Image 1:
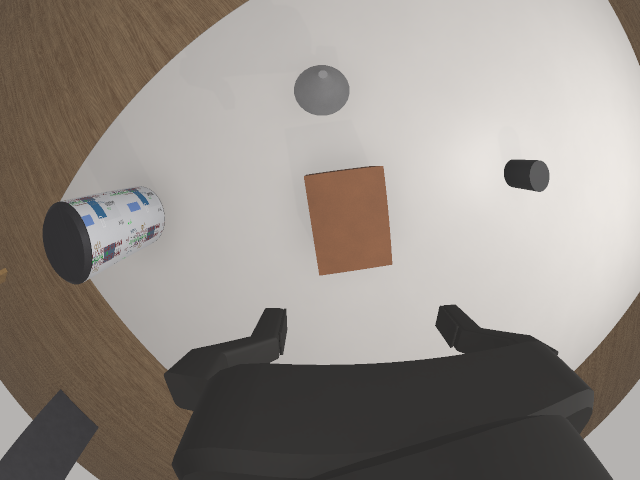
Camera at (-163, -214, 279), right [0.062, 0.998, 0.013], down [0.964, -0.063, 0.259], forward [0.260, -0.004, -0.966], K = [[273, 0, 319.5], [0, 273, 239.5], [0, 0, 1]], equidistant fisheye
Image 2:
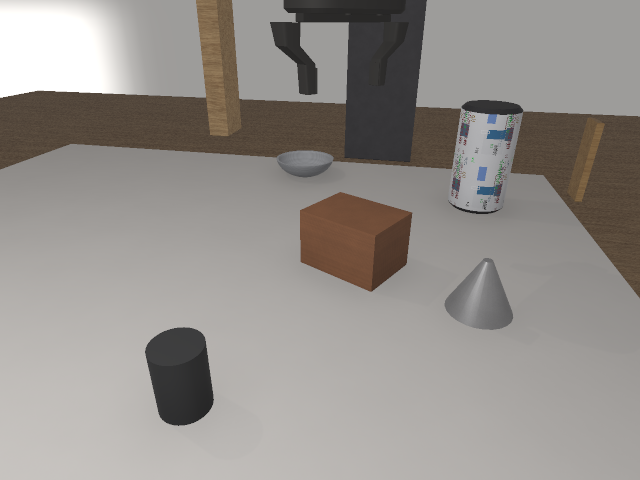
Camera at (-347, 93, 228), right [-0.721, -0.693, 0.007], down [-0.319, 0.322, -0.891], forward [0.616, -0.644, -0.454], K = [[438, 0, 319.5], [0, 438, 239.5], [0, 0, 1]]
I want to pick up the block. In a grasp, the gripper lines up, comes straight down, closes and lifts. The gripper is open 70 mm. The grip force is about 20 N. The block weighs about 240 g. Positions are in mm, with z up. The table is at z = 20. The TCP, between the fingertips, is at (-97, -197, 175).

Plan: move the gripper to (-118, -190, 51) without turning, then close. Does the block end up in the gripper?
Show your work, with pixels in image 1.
Open fingertips: (307, 218) and (388, 219)
Their height above the table: 31 mm
Way in: clear.
The fingers overlap it by 22 mm from their tips.
Width at the pads: 62 mm
Once gripped, the pads press on it about 10° from head-on.
Weight: about 240 g
Center of mass: (347, 216), 2 mm horizontally from the middle of where it's gripped
The pads can hold that.
Answer: Yes

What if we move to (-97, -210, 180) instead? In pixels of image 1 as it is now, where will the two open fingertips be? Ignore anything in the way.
(255, 325) and (413, 324)

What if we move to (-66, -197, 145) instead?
(297, 336) and (412, 333)

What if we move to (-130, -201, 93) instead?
(288, 213) and (388, 215)

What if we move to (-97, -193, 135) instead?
(299, 282) and (416, 281)
